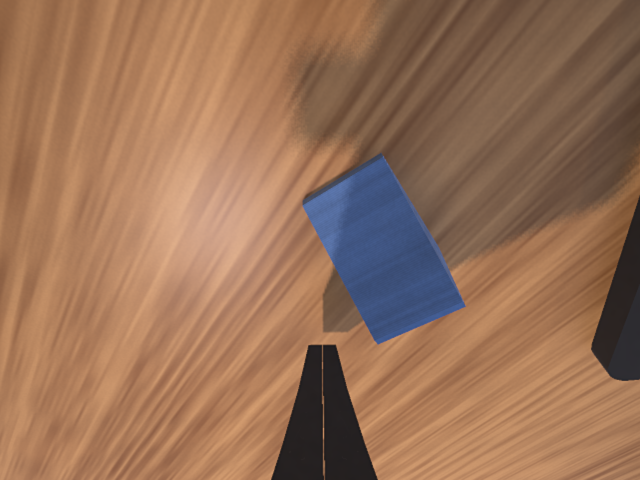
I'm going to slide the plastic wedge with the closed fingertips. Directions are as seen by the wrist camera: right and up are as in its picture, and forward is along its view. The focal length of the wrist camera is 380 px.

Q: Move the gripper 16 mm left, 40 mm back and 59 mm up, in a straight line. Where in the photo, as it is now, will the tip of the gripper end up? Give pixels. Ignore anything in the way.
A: [249, 149]

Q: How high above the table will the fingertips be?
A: 13 mm

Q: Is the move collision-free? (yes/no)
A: yes

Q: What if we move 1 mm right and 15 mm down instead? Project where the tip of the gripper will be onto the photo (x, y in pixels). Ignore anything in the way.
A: [324, 404]
